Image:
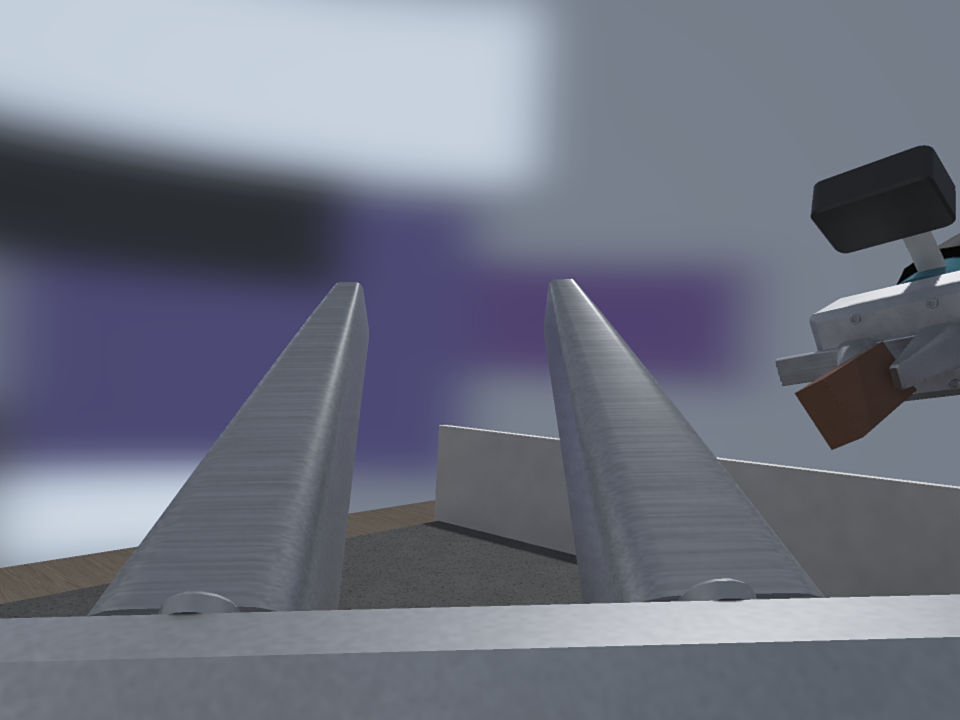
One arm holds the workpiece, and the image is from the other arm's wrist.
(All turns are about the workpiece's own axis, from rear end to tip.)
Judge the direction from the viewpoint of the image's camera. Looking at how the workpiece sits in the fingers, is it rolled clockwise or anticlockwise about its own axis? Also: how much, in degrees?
18° anticlockwise

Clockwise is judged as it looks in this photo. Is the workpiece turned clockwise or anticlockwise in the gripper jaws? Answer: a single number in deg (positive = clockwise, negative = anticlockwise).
-18

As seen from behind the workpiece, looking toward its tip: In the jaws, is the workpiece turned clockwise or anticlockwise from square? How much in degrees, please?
18° clockwise
